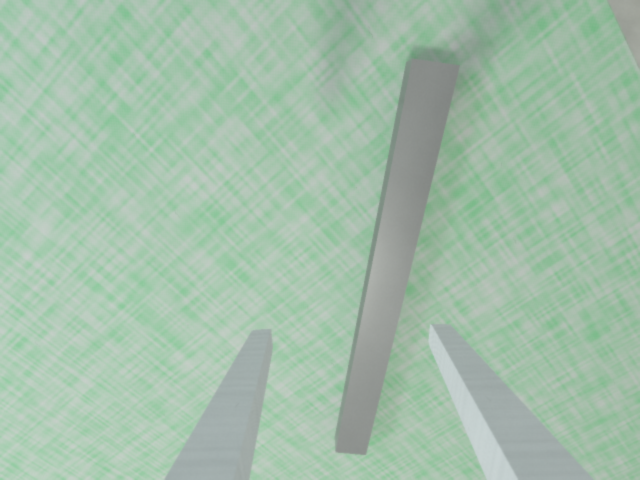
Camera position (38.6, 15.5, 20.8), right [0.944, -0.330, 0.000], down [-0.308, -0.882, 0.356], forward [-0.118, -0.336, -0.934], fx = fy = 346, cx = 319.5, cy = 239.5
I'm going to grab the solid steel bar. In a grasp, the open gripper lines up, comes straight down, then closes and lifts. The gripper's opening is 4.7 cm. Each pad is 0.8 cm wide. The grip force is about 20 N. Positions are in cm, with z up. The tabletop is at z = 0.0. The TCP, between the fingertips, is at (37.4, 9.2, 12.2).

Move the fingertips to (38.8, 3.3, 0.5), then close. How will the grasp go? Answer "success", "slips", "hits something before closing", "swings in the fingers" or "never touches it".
success

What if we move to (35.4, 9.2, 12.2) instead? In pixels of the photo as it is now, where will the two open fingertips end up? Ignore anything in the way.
(211, 355) and (365, 351)

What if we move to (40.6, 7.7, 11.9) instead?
(387, 342) and (540, 338)
